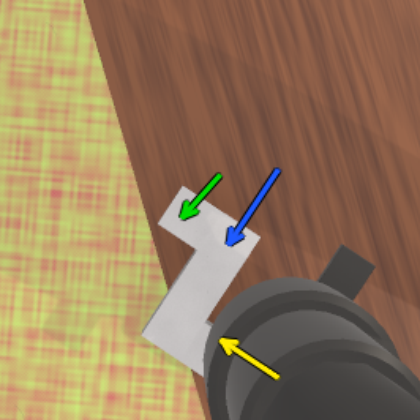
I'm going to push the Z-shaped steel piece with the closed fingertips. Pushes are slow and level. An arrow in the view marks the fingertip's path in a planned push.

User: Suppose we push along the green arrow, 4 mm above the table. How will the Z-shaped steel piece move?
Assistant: It slides, and turns counterclockwise by about 10° (seen from above).
